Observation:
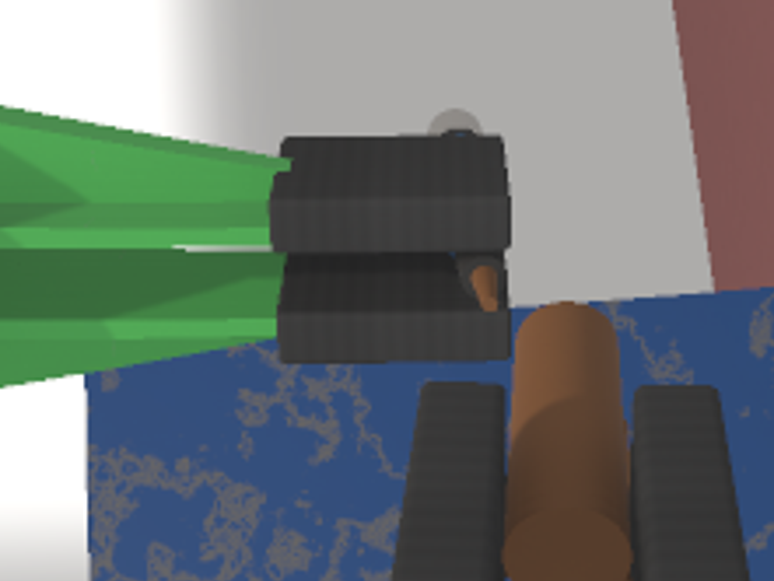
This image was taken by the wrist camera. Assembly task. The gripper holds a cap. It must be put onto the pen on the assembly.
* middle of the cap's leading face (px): x=567, y=345
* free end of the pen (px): x=490, y=305
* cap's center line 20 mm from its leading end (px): x=567, y=439
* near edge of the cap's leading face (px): x=556, y=301
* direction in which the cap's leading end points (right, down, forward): [-0.01, -0.32, 0.95]
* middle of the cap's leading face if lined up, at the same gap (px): x=510, y=401
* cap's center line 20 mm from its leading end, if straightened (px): x=594, y=438
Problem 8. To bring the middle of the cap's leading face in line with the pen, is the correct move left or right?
left
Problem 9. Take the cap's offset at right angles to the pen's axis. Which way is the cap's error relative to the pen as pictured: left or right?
Right
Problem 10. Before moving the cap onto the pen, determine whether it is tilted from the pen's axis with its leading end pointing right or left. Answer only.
right
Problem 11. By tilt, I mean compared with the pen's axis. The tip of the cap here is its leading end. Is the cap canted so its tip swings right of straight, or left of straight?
Right
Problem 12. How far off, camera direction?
5.6 mm too close to the camera.
